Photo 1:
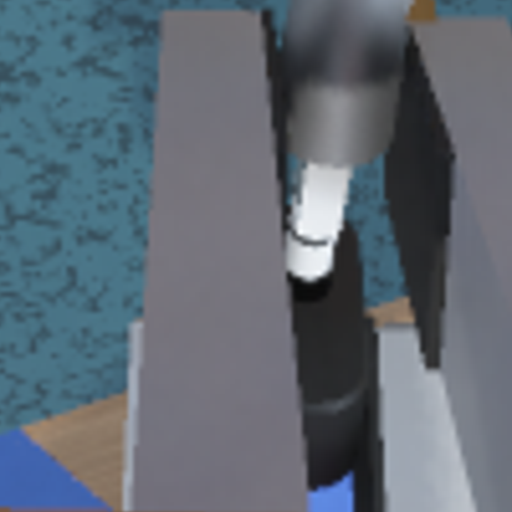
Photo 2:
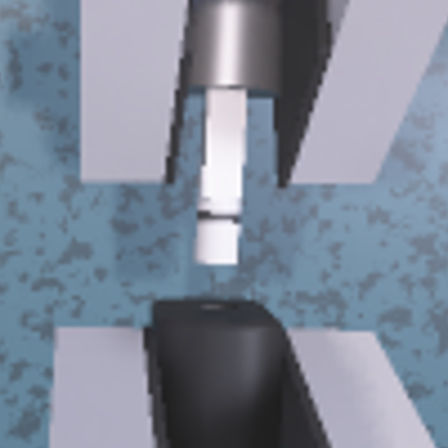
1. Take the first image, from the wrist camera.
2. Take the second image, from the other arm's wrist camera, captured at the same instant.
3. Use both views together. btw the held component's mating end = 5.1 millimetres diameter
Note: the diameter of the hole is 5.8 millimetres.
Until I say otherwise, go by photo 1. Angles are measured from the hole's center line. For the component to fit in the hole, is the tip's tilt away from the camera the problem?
No

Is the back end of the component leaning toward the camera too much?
No

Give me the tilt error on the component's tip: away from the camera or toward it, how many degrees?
Toward the camera, 5°

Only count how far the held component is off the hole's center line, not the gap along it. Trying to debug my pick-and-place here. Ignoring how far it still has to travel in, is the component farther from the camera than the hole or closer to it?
Closer

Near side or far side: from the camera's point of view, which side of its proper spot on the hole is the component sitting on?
Near side

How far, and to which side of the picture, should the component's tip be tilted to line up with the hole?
2° to the right
